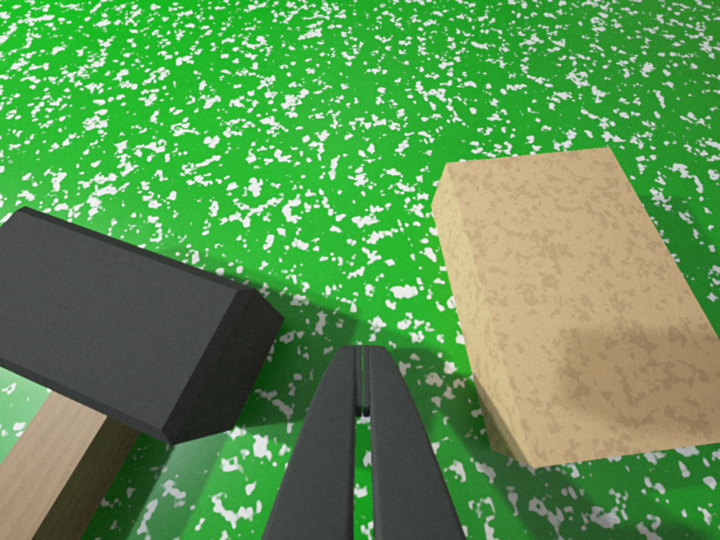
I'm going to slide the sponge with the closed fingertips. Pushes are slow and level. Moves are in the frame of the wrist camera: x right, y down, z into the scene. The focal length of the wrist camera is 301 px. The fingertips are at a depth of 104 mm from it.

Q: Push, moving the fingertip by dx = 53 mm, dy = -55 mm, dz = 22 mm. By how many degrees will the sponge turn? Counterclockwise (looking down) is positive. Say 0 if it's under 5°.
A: -24

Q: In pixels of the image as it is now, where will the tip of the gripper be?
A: (488, 205)
